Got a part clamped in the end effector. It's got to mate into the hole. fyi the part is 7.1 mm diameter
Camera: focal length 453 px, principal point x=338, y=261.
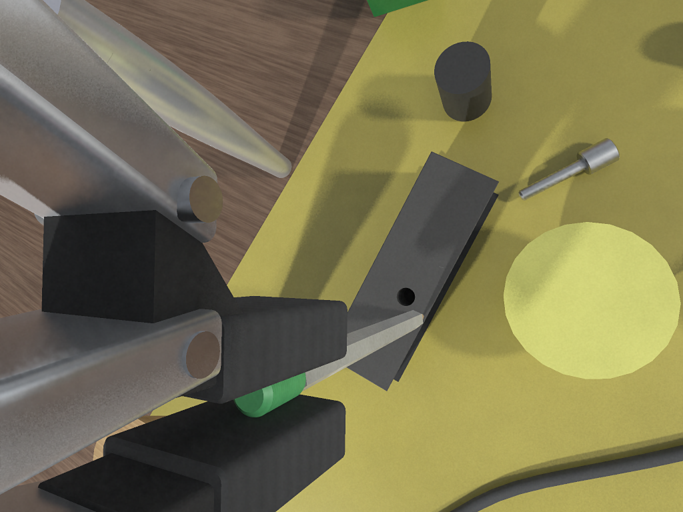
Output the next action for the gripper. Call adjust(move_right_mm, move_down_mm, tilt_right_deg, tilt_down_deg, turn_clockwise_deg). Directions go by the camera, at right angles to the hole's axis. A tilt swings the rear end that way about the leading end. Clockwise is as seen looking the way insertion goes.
adjust(-7.0, -7.5, 9, -1, 0)
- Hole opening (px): x=405, y=296
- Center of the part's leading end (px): x=423, y=315
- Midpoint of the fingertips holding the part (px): x=294, y=372
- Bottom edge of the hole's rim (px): x=405, y=306
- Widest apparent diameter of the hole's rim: 18 px
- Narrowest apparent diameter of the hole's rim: 18 px
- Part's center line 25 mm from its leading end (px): x=409, y=321
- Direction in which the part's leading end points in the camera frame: [0.37, 0.02, 0.93]
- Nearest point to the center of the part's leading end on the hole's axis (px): x=405, y=296
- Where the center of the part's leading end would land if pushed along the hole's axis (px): x=423, y=315
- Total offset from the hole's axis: 10.3 mm
